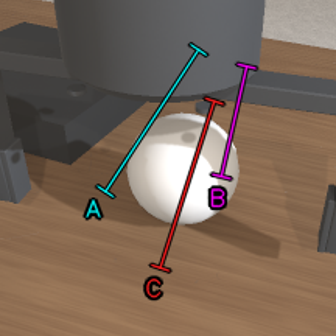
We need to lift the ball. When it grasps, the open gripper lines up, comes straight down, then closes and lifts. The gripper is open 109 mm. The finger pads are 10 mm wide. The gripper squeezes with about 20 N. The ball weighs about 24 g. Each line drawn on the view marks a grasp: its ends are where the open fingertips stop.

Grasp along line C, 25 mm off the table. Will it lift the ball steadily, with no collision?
Yes
